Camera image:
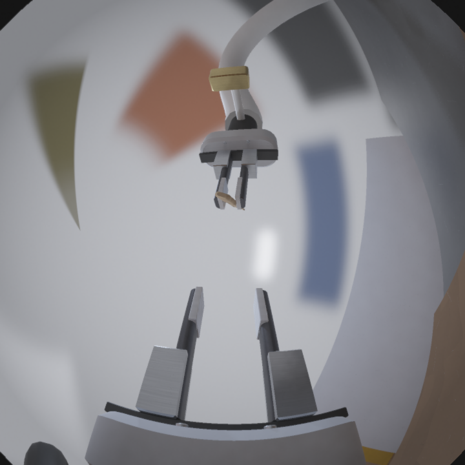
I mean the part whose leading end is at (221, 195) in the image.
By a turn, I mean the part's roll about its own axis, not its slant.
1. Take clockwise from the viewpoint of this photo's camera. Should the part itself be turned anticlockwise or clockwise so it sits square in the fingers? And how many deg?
anticlockwise, 18.1 deg
